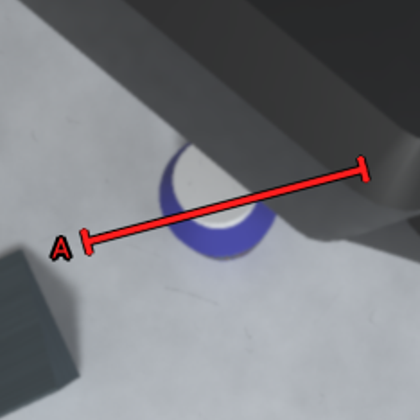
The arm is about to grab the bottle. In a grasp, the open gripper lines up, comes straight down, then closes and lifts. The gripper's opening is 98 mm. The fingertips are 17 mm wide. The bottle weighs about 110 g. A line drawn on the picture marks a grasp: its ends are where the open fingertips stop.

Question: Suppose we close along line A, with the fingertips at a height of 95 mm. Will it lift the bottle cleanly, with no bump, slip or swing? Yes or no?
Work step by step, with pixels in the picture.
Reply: Open fingertips: (86, 241) and (363, 169)
Way in: clear.
The fingers overlap it by 12 mm from their tips.
Width at the pads: 27 mm
Once gripped, the pads press on it head-on.
Weight: about 110 g
Center of mass: (221, 204), 8 mm horizontally from the middle of where it's gripped
The pads can hold that.
Answer: Yes
